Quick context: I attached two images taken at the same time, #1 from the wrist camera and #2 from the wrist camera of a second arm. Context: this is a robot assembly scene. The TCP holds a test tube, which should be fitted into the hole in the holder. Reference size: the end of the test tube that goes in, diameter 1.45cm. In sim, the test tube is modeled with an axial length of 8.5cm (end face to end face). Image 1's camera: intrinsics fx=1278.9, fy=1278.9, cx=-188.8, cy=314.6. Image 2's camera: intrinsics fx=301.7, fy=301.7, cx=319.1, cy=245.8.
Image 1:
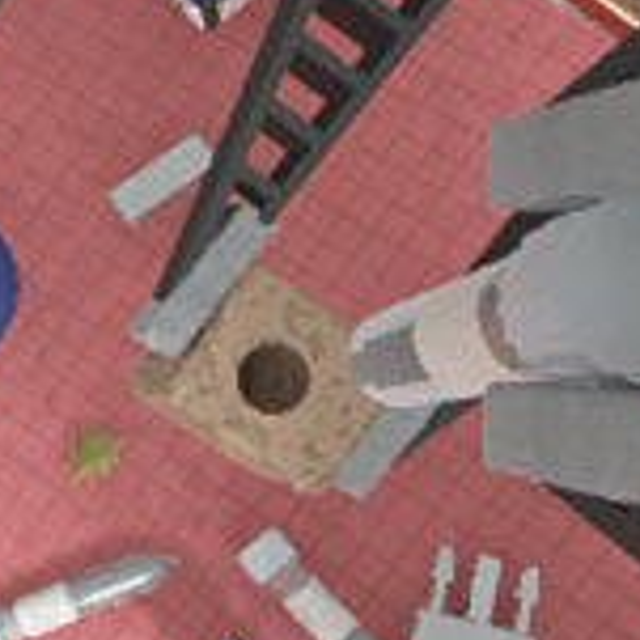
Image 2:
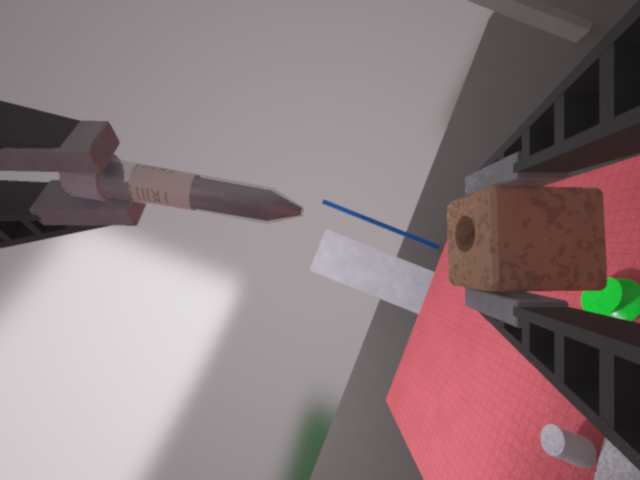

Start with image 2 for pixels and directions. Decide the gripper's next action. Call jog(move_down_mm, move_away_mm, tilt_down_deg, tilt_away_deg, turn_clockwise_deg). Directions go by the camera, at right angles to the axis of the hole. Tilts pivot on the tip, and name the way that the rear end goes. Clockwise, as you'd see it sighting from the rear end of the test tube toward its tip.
jog(8.6, 0.1, 9, 2, 0)
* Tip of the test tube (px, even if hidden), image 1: (374, 365)
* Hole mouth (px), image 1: (273, 378)
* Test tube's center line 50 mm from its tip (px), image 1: (500, 329)
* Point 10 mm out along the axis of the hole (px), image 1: (290, 381)
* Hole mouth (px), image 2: (464, 234)
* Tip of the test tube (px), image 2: (303, 211)
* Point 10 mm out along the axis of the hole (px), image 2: (441, 234)
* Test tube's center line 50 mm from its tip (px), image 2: (175, 189)
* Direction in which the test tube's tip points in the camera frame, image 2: [0.98, 0.16, 0.11]
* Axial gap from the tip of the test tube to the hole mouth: 68 mm
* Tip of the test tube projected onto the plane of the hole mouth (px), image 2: (465, 213)
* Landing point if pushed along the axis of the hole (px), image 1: (243, 351)
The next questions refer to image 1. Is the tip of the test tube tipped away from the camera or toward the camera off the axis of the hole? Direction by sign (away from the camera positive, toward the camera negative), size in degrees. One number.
7
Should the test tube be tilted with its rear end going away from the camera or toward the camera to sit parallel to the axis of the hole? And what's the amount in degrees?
Away, 7 deg
